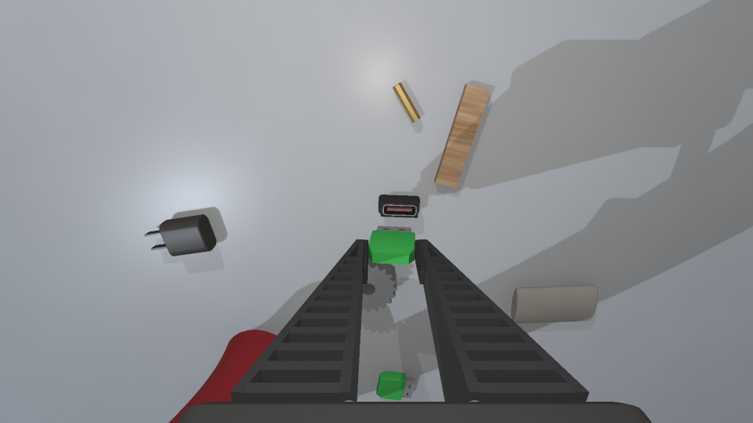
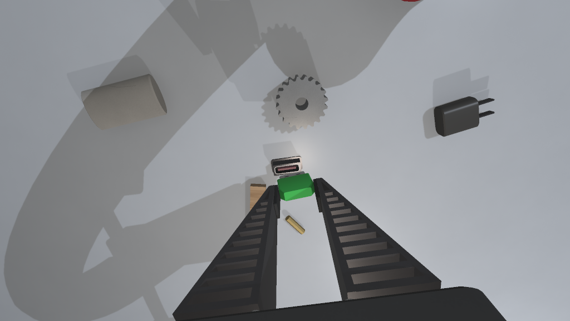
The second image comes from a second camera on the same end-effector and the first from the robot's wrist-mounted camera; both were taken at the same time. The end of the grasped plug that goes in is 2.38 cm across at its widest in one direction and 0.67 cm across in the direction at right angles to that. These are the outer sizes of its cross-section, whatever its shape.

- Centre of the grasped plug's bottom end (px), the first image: (394, 230)
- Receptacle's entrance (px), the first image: (399, 210)
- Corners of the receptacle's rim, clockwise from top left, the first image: (384, 205), (416, 206), (415, 215), (383, 214)
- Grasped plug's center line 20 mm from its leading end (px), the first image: (392, 245)
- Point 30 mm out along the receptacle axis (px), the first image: (402, 226)
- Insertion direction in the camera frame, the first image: [0.01, -0.38, 0.92]
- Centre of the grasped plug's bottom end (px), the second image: (292, 176)
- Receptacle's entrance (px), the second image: (287, 169)
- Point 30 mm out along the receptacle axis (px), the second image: (287, 183)
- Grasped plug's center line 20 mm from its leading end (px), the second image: (295, 185)
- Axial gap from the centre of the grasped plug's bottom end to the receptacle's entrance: 27.2 mm
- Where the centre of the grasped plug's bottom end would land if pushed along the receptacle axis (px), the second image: (291, 164)
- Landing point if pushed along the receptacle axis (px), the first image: (392, 215)

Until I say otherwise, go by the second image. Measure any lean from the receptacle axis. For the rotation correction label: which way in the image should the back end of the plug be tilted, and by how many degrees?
Left, 6°

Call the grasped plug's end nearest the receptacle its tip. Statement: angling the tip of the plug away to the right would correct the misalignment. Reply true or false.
true

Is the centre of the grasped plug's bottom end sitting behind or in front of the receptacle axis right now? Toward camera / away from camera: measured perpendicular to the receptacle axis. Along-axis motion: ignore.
In front

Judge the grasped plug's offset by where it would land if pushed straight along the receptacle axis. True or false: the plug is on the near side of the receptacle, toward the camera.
True

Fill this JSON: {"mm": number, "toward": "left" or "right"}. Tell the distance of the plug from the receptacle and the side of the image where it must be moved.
{"mm": 4.7, "toward": "left"}

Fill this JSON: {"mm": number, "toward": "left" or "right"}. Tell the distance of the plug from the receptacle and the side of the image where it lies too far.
{"mm": 4.7, "toward": "right"}

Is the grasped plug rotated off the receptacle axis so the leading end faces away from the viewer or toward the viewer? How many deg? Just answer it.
Away, 3°

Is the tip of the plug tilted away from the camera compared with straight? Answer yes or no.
yes

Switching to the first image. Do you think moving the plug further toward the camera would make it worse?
No
